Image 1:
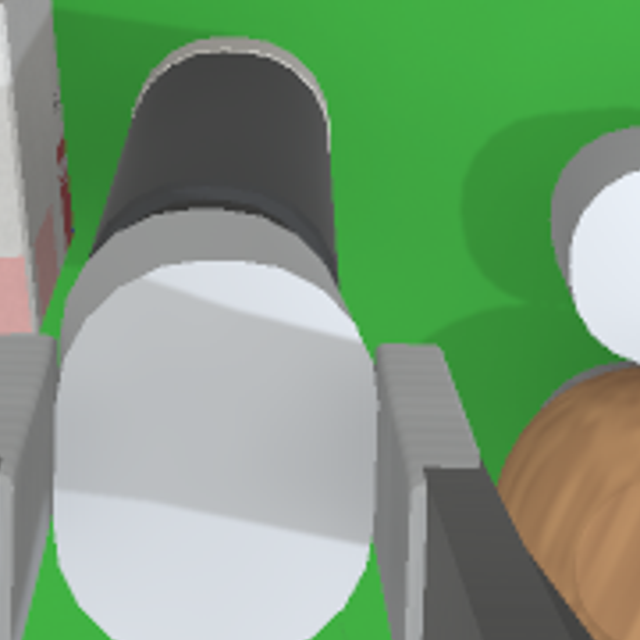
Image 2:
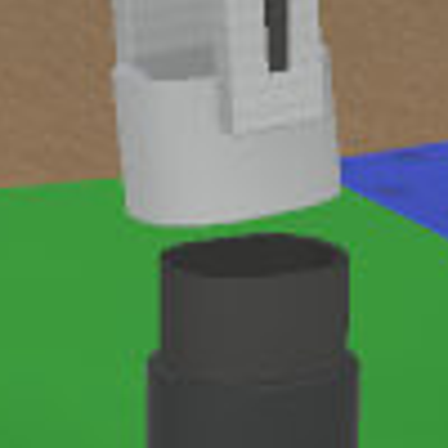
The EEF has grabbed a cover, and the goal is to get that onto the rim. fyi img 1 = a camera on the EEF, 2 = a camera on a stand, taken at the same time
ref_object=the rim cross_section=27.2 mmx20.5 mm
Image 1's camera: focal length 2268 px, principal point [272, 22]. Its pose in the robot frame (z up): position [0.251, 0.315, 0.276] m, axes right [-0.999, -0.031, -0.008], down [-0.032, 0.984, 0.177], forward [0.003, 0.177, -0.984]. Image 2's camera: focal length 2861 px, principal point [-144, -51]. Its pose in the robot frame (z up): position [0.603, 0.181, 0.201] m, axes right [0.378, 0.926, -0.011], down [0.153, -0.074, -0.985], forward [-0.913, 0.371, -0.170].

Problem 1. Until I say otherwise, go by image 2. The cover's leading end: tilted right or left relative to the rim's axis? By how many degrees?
Right, 6°

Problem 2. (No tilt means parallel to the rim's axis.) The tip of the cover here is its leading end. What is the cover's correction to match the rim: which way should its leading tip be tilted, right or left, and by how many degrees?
Left, 6 degrees

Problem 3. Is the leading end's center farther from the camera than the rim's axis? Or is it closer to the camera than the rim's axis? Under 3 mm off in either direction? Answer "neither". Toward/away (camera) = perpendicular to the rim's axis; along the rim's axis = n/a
neither

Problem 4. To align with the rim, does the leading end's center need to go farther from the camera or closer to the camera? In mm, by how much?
Farther, 1.6 mm

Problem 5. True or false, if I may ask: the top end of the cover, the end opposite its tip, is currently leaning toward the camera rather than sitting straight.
False

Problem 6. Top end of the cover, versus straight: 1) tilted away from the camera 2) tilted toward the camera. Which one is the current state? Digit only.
1
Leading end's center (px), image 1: [202, 391]
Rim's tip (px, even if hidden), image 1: [203, 396]
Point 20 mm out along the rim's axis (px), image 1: [194, 483]
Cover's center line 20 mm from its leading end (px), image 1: [215, 462]
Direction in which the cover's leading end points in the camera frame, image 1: [-0.08, -0.10, 0.99]
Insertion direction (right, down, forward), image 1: [0.01, -0.18, 0.98]
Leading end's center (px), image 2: [234, 201]
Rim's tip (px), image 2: [254, 255]
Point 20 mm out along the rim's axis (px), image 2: [256, 119]
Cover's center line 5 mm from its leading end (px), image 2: [230, 167]
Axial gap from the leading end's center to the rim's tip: 8.3 mm
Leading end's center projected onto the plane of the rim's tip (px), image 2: [233, 257]
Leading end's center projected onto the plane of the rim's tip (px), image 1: [206, 359]

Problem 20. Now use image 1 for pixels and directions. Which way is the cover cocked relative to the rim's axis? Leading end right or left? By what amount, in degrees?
Left, 4°

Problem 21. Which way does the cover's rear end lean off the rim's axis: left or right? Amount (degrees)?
Right, 4°

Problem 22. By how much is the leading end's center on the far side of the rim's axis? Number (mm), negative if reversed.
-3.4

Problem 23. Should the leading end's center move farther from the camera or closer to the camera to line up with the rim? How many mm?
Farther, 3.4 mm
